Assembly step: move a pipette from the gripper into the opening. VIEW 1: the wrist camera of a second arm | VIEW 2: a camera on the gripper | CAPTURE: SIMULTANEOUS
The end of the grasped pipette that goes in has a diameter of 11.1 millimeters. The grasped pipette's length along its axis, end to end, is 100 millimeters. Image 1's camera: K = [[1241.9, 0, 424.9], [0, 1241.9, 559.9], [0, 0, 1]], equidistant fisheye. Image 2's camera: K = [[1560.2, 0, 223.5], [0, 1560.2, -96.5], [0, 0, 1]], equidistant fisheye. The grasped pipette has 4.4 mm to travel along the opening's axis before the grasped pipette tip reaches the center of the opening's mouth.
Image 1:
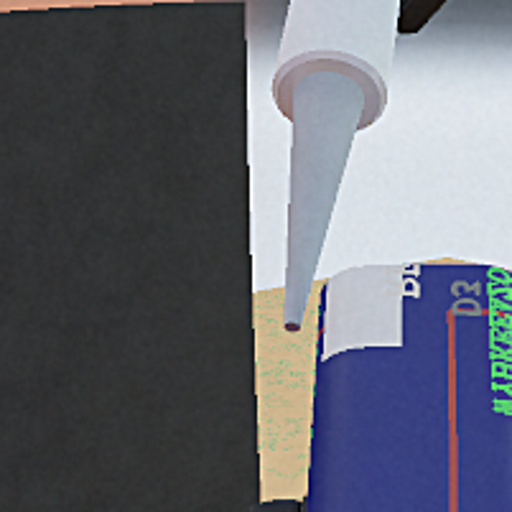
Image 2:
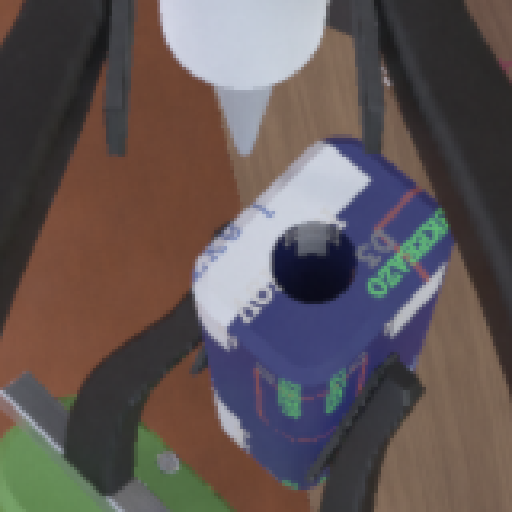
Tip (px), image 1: (292, 327)
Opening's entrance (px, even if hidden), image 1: (423, 330)
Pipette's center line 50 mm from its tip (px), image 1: (331, 81)
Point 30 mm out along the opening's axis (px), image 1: (424, 169)
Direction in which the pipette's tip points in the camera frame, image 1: [-0.06, 0.89, -0.45]
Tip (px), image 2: (244, 147)
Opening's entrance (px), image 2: (313, 262)
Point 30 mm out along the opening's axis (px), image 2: (317, 186)
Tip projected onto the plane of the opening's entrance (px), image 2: (245, 158)
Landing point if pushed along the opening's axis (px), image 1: (289, 353)

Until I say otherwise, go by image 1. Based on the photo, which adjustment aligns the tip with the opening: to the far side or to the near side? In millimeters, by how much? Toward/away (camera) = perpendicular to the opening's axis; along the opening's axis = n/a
Near side, 5.9 mm

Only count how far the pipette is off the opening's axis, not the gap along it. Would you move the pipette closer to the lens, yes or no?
Yes

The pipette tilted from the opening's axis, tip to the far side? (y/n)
Yes

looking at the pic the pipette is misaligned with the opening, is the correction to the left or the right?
to the right

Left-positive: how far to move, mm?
-17.2 mm

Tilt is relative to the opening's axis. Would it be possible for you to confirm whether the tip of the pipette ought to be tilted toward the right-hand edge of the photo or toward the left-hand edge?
It ought to be tilted toward the right-hand edge.

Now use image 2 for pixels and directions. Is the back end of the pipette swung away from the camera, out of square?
No

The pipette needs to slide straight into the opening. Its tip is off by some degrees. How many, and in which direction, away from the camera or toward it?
3 degrees, away from the camera.

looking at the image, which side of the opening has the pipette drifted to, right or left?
left
